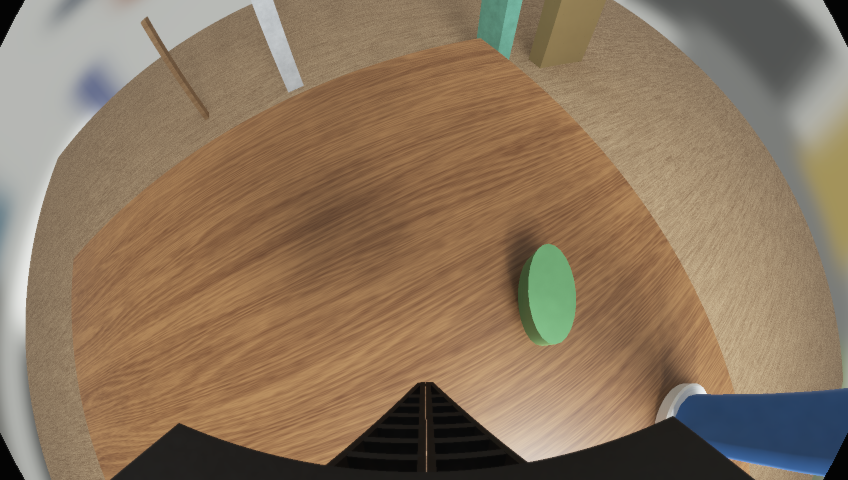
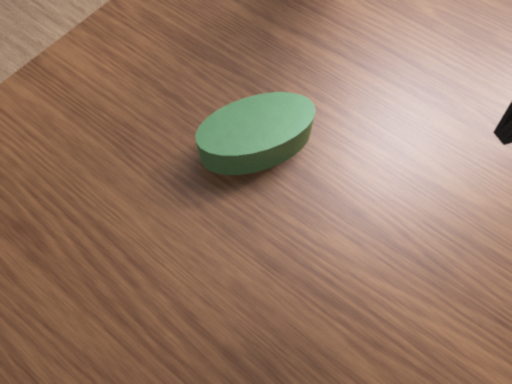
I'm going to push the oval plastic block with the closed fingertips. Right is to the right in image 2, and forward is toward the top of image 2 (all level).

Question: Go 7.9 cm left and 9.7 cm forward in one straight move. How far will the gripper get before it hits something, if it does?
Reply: All the way
